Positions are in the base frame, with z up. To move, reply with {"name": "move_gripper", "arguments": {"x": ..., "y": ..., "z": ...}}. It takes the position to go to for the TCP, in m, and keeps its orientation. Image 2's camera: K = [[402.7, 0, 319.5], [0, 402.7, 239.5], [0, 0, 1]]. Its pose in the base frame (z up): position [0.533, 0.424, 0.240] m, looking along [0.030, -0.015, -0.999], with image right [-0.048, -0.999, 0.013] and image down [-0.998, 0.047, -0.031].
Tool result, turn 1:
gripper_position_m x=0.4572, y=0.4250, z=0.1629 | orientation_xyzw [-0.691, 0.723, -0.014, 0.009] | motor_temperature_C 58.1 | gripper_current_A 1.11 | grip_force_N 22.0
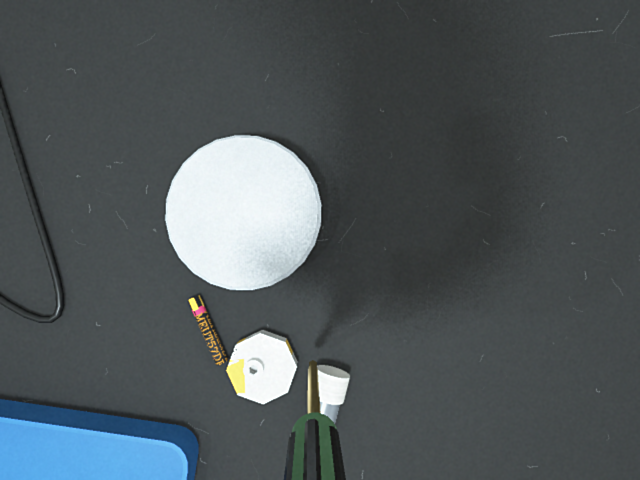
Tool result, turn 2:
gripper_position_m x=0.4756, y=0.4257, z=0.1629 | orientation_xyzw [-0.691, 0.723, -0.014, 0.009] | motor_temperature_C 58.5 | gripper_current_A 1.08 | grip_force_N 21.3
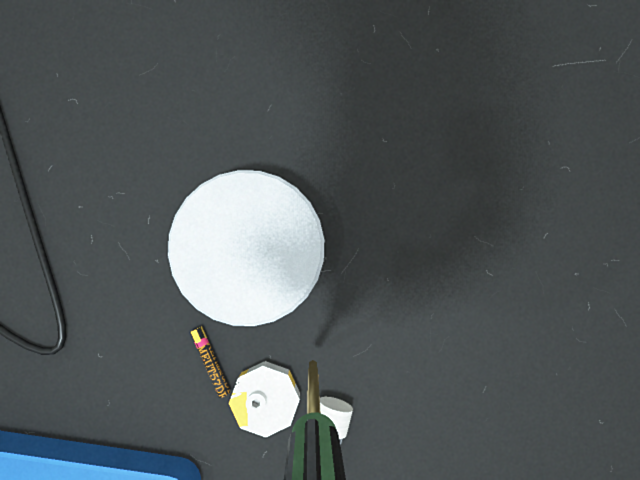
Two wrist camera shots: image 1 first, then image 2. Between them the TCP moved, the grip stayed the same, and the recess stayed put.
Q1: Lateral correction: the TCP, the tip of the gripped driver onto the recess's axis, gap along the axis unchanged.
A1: {"name": "move_gripper", "arguments": {"x": 0.4530, "y": 0.4583, "z": 0.1629}}
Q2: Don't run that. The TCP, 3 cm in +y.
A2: {"name": "move_gripper", "arguments": {"x": 0.4756, "y": 0.4557, "z": 0.1629}}
